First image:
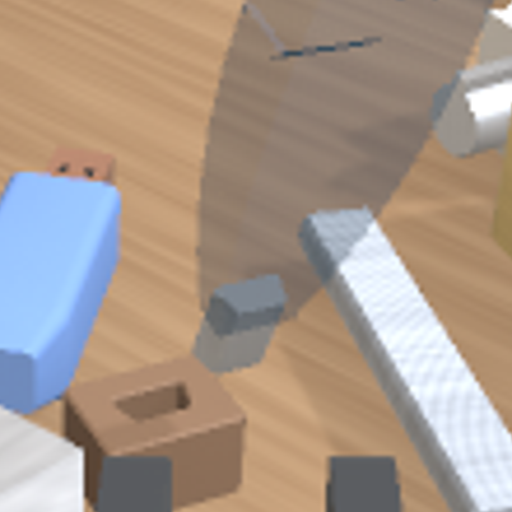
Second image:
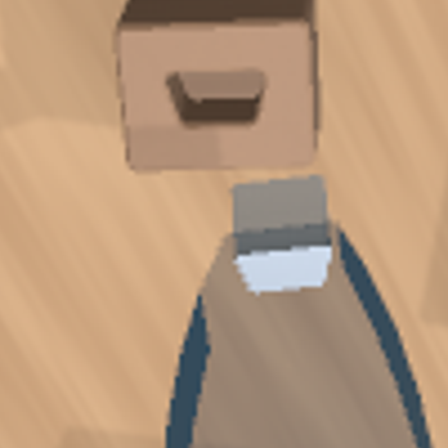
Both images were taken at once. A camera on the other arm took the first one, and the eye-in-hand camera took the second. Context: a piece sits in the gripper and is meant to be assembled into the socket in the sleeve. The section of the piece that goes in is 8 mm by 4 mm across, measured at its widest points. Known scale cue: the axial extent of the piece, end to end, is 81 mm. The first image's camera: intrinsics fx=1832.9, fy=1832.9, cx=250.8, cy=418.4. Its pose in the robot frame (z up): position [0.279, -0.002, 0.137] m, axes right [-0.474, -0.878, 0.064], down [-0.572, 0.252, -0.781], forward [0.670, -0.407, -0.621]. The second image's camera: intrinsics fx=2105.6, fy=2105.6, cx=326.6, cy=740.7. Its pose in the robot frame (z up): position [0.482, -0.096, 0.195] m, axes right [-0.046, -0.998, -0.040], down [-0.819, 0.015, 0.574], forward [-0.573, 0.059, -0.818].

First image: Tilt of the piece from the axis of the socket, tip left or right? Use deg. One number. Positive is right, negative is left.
-12

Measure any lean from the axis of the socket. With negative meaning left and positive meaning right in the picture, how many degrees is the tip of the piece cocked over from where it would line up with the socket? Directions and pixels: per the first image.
-12°

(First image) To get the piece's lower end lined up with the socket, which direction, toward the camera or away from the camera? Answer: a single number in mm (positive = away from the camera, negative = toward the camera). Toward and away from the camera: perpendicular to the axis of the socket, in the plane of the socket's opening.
2.4

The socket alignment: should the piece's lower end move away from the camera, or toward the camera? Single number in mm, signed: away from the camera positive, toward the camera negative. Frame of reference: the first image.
2.4

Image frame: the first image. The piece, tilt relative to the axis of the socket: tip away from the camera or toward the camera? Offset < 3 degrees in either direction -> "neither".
Away
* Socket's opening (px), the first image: [154, 400]
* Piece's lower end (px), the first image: [229, 356]
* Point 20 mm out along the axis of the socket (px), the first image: [160, 250]
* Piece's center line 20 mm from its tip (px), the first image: [281, 227]
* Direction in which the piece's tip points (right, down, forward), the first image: [-0.26, 0.62, 0.74]
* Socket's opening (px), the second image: [215, 98]
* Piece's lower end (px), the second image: [279, 197]
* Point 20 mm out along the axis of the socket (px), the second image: [195, 179]
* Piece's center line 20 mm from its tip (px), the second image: [291, 348]
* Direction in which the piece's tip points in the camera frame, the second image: [-0.06, -0.77, 0.64]
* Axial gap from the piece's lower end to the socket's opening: 8.6 mm
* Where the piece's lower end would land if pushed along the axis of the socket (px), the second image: [285, 163]
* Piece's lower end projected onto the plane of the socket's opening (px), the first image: [225, 418]
